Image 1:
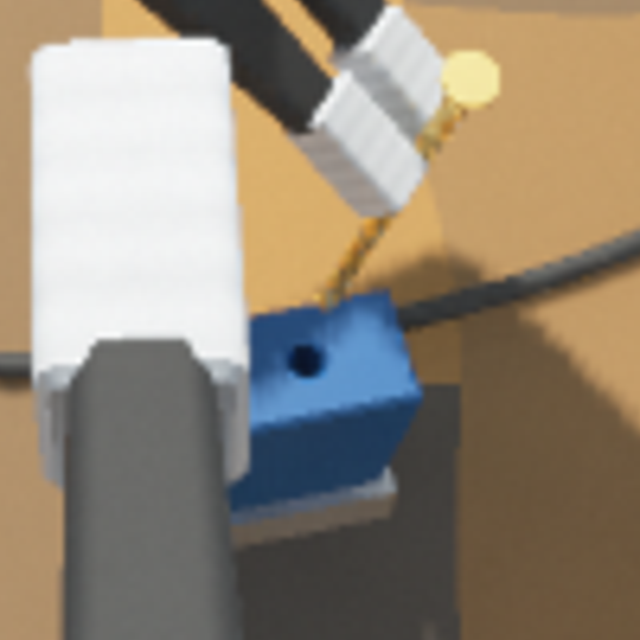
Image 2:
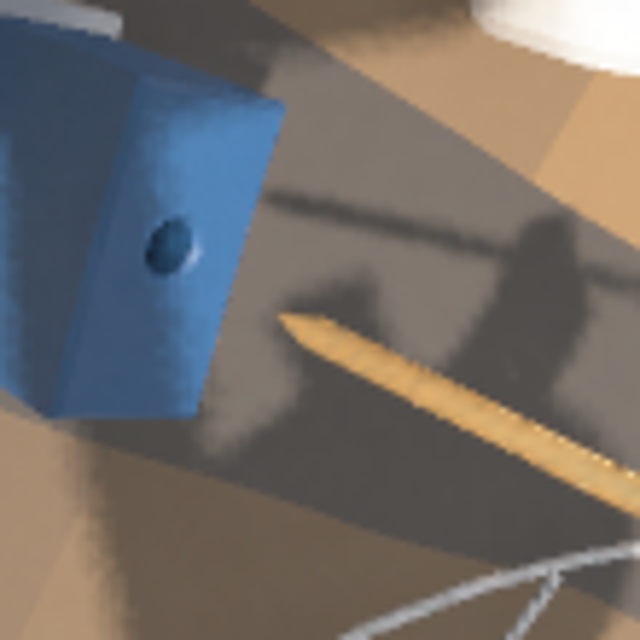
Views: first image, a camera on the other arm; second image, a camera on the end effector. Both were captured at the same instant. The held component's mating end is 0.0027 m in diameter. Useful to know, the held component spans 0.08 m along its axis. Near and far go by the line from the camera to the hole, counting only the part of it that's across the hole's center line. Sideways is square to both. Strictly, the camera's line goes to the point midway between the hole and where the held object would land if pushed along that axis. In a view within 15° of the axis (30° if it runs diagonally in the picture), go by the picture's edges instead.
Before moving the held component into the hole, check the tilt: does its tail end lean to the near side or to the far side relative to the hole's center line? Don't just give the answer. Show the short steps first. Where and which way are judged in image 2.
If it were straight, the held component would be seen about 45° from end-on
It's seen about 54° from end-on
Its tail end leans 54 - 45 = 9° to the far side, so its tip points to the near side
Answer: Far side

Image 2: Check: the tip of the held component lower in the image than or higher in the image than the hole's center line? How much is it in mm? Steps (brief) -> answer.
Tip at (276, 313), hole at (173, 250)
Gap along the axis ≈ 15.5 mm
Pushed straight in, it lands at (167, 256)
Its miss has a component of 8.0 px toward the bottom of the picture
Scale that way ≈ 11.6 px/mm
Offset = 8.0 / 11.6 = 0.7 mm
Answer: 0.7 mm lower
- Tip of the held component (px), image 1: (321, 308)
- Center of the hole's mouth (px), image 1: (306, 359)
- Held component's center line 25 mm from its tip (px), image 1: (360, 249)
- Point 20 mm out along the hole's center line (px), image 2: (318, 325)
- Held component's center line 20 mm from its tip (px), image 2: (468, 409)
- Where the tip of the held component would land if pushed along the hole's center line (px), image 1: (301, 357)

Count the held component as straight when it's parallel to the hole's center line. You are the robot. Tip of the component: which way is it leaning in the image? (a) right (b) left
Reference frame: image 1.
b
